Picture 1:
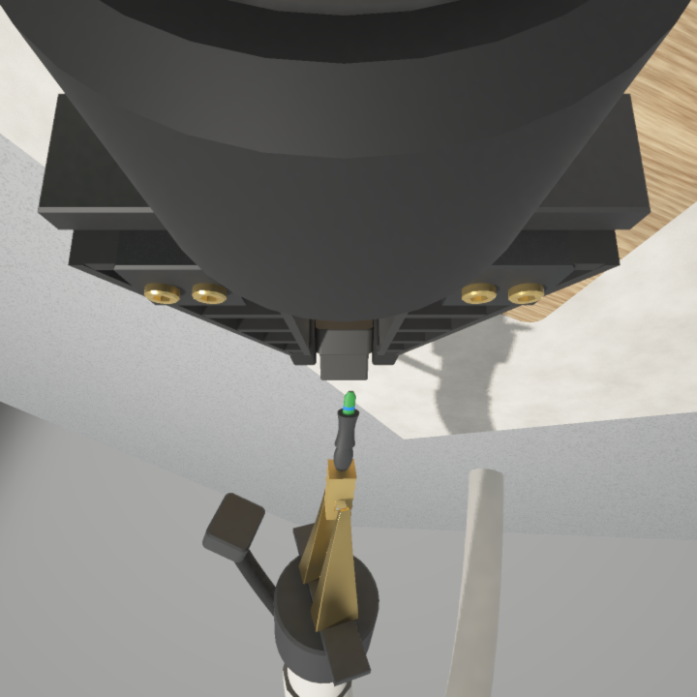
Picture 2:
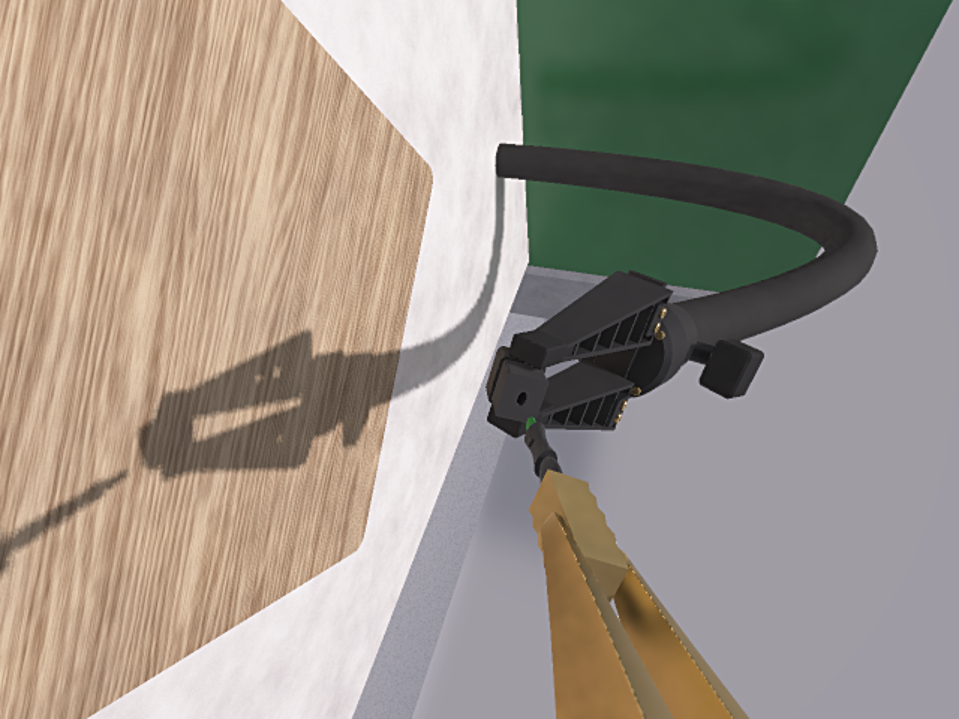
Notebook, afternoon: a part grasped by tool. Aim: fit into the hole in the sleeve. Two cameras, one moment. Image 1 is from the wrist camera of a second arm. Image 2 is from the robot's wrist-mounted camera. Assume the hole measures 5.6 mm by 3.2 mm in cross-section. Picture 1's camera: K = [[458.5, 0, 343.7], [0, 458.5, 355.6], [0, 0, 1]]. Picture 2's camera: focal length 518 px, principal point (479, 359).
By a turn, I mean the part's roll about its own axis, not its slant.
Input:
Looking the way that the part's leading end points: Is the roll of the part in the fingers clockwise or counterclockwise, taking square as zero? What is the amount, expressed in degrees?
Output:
counterclockwise, 13 degrees
